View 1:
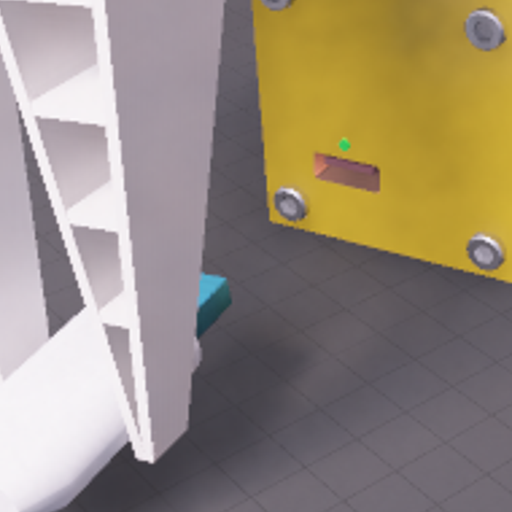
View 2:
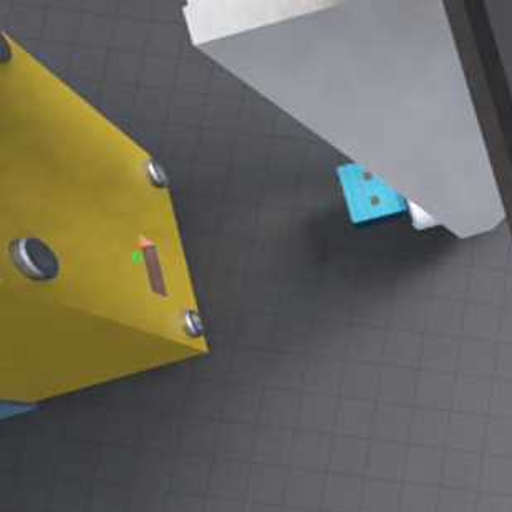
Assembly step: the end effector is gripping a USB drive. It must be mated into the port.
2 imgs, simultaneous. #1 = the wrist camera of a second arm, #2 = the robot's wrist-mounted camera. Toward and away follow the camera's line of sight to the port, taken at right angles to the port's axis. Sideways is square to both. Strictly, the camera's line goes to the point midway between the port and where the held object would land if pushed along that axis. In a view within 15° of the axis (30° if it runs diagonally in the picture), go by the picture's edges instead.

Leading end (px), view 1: (195, 283)
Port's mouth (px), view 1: (346, 172)
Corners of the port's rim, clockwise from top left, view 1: (313, 151), (379, 166), (380, 194), (314, 178)
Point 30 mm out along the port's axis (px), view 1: (248, 261)
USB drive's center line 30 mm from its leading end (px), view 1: (59, 417)
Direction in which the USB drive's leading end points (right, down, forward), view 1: [0.41, -0.46, 0.79]
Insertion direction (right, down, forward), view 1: [0.41, -0.41, 0.81]
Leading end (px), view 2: (346, 199)
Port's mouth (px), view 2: (153, 267)
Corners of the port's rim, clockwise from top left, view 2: (138, 234), (155, 244), (168, 298), (152, 291)
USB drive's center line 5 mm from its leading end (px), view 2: (369, 193)
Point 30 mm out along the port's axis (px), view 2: (290, 229)
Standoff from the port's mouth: 0.0438 m
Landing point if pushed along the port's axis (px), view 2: (138, 257)
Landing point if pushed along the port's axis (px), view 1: (347, 149)
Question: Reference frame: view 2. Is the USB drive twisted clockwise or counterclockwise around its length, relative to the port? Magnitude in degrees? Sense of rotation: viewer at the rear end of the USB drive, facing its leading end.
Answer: Counterclockwise, 5°
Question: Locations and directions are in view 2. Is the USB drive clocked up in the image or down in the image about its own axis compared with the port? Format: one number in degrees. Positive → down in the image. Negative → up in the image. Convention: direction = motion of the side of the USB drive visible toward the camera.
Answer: +5
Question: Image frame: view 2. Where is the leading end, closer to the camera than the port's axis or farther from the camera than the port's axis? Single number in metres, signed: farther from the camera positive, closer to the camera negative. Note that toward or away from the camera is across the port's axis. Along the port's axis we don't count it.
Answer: -0.0038
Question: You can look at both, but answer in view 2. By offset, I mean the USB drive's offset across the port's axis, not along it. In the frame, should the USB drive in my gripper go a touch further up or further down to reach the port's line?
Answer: down
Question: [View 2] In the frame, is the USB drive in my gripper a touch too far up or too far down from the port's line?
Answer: up
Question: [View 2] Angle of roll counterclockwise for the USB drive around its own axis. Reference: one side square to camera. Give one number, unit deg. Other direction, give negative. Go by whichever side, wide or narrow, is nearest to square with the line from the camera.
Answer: -24
